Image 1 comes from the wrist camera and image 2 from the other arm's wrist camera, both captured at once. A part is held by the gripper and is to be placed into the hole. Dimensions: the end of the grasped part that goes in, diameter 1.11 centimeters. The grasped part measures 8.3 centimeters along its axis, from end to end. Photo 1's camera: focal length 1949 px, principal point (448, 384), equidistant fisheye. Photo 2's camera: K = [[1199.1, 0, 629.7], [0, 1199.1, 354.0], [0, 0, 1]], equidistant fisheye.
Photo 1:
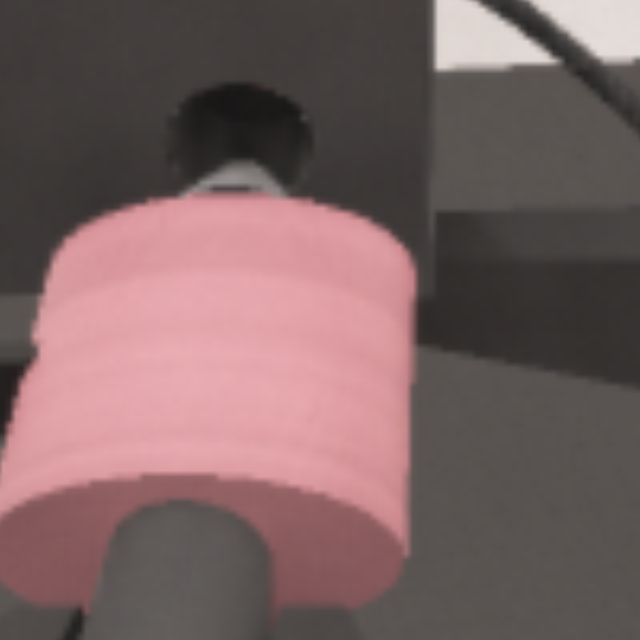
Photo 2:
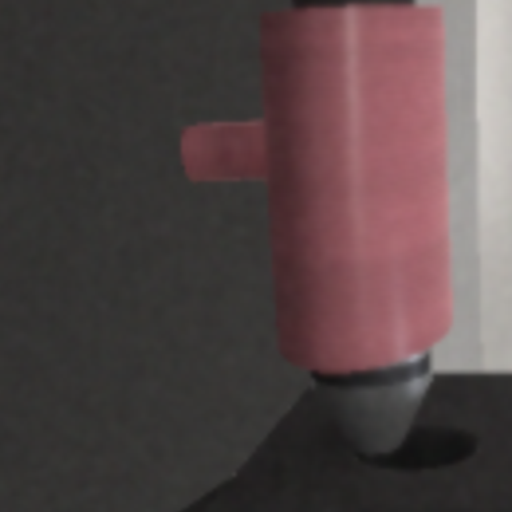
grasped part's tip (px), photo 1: (244, 186)
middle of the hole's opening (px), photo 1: (240, 145)
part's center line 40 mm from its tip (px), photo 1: (189, 560)
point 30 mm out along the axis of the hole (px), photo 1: (199, 408)
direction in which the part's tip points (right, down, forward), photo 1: [0.01, -0.68, 0.74]
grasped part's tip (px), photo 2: (376, 445)
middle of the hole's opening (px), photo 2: (416, 446)
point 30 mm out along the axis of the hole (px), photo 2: (400, 120)
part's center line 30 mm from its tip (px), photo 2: (357, 120)
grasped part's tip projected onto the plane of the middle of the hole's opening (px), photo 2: (376, 446)
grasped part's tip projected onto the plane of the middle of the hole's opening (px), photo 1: (244, 184)
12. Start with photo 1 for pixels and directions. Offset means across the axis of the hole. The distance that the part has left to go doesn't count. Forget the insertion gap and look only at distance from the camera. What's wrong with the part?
Too far from the camera.
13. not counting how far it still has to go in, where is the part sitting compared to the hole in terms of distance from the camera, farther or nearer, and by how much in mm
farther, 4 mm
